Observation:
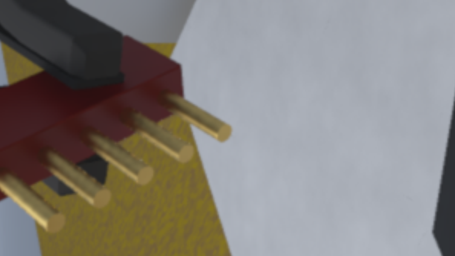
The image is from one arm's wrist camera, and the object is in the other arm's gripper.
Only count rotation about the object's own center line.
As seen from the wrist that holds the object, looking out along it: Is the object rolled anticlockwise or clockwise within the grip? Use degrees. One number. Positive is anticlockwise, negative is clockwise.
-16
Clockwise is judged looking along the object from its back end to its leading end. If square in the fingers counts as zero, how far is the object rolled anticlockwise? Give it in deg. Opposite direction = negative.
-16
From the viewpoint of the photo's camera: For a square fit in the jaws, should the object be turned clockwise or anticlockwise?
Clockwise
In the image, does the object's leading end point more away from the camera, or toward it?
Toward
